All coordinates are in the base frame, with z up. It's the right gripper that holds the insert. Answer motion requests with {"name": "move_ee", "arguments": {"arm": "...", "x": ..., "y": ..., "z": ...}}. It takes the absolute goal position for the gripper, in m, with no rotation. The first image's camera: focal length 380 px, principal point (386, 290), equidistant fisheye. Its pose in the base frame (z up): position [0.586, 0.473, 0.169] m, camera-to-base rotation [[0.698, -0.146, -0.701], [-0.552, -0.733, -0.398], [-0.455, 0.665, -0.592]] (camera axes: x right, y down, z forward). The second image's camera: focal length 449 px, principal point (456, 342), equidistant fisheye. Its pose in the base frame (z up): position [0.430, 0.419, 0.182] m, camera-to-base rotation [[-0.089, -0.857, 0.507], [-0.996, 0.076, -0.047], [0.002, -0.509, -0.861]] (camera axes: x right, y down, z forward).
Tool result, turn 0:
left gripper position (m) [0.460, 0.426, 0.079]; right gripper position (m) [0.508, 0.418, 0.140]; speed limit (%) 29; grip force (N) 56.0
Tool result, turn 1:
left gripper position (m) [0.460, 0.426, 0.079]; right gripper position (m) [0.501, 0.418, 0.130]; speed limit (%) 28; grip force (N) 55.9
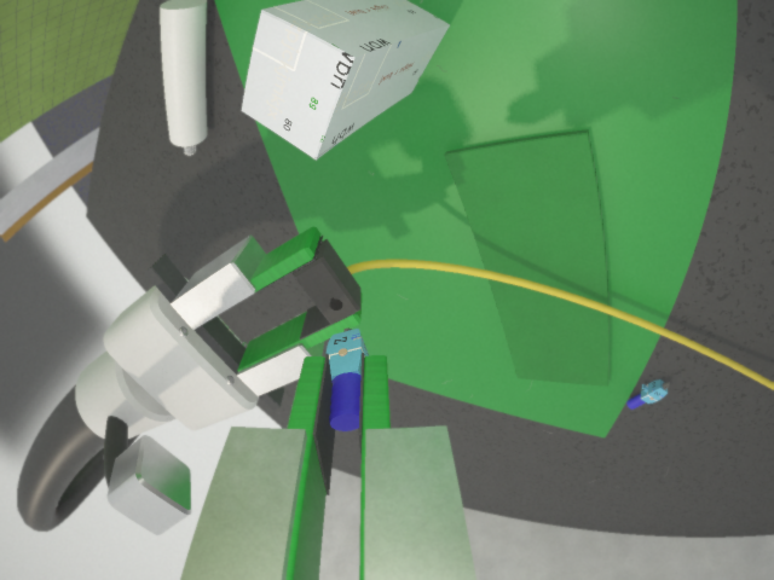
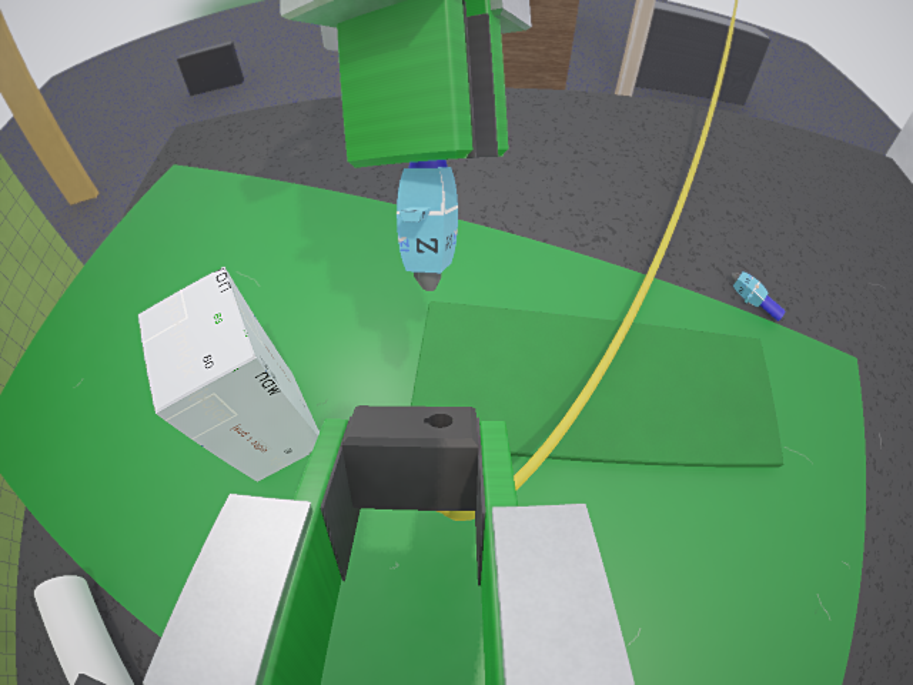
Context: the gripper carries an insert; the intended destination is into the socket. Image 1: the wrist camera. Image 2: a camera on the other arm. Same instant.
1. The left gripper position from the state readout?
[0.460, 0.426, 0.079]
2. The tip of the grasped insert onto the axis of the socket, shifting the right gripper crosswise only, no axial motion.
{"name": "move_ee", "arguments": {"arm": "right", "x": 0.494, "y": 0.417, "z": 0.135}}
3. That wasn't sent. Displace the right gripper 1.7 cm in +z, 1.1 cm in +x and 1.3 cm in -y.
{"name": "move_ee", "arguments": {"arm": "right", "x": 0.512, "y": 0.405, "z": 0.147}}
